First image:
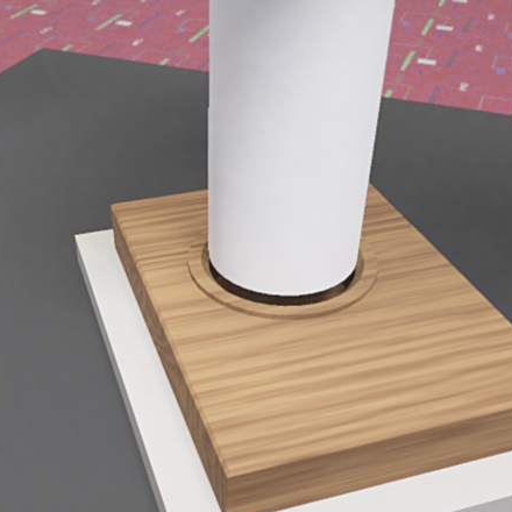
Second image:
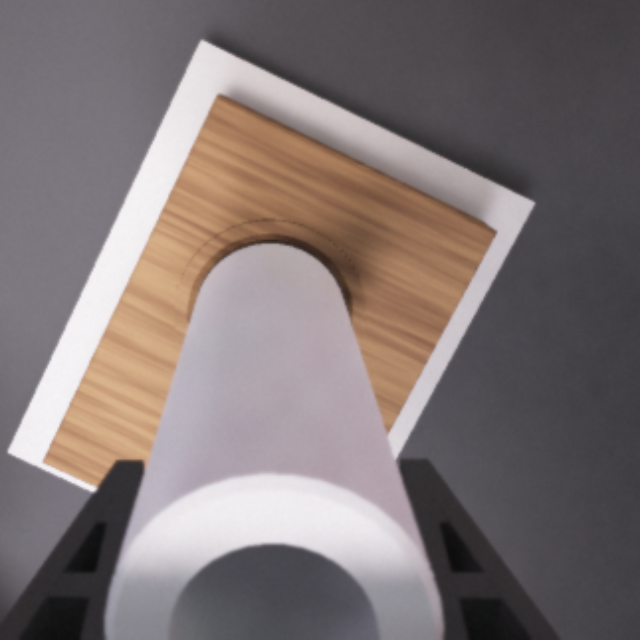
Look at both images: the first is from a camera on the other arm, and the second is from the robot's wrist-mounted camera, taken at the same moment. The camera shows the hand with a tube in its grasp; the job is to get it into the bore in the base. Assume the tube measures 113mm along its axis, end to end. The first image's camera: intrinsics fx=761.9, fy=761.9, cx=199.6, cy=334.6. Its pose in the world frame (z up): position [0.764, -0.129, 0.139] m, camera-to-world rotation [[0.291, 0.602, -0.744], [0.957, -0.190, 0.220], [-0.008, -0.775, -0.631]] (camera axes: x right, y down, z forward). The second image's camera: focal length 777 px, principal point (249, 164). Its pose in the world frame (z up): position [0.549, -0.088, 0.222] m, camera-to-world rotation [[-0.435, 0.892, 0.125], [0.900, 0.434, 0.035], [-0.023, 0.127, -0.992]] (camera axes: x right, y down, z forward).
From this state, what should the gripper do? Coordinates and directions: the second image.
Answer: It's lined up and straight, so push it straight in.
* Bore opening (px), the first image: (282, 257)
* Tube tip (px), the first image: (282, 251)
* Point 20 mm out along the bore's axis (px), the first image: (286, 190)
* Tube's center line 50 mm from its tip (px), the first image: (296, 62)
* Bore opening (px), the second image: (270, 315)
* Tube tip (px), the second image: (270, 317)
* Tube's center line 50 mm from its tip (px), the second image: (270, 400)
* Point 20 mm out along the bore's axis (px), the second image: (270, 342)
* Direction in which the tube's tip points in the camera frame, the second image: [0.02, -0.13, 0.99]
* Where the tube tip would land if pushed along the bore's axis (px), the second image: (270, 315)
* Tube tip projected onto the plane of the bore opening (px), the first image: (282, 257)
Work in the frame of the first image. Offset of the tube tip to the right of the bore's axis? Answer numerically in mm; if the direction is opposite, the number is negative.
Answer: 0.0
